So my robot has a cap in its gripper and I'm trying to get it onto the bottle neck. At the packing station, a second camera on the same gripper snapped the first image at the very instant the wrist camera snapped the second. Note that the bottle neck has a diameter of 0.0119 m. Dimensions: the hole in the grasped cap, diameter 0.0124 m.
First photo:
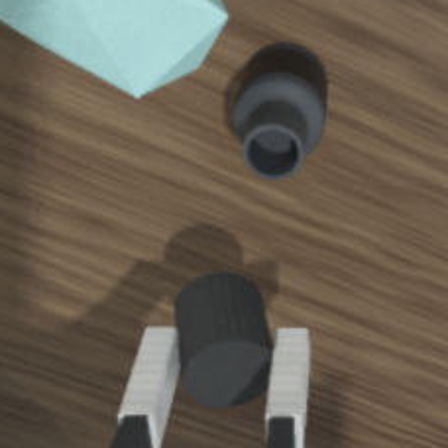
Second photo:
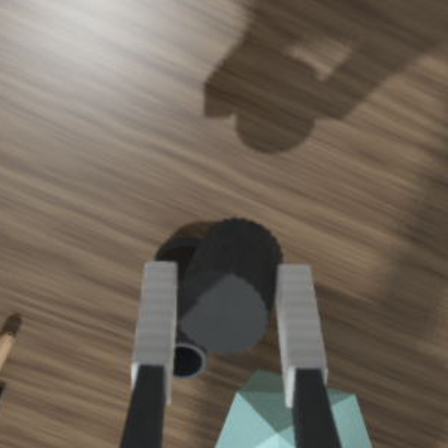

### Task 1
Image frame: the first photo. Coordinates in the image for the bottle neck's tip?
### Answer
[273, 153]
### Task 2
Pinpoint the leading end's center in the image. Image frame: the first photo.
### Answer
[218, 305]
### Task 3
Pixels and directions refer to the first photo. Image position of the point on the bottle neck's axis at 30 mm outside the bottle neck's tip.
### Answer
[258, 235]
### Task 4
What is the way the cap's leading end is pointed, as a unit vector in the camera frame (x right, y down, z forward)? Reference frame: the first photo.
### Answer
[-0.20, -0.63, 0.75]
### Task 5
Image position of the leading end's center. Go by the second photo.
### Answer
[240, 255]
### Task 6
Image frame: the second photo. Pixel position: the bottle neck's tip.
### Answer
[181, 361]
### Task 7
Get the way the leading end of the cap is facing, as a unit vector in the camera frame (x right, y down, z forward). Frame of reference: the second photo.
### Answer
[0.24, -0.30, 0.92]
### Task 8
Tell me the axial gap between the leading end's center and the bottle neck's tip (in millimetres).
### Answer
2.5 mm
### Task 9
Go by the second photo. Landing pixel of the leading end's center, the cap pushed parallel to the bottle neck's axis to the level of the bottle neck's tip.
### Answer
[240, 248]
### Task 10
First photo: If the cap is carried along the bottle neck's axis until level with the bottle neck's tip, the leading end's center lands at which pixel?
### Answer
[220, 298]
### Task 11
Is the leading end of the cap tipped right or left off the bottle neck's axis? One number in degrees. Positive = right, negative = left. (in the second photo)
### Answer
+13.1
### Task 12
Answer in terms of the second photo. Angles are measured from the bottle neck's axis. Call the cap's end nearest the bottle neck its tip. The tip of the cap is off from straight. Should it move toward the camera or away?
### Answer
toward
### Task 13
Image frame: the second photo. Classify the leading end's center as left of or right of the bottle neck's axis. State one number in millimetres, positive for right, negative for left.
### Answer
+12.8
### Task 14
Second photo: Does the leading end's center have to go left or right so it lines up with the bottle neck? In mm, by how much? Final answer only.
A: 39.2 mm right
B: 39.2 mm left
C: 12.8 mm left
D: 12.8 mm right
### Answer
C
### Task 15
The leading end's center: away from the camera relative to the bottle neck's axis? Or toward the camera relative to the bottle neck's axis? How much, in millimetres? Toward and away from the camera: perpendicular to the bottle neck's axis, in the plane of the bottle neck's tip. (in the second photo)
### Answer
Toward, 33.6 mm
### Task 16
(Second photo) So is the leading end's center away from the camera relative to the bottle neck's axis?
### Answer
No
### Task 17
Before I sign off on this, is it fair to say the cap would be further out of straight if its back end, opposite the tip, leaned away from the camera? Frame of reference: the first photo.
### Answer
Yes
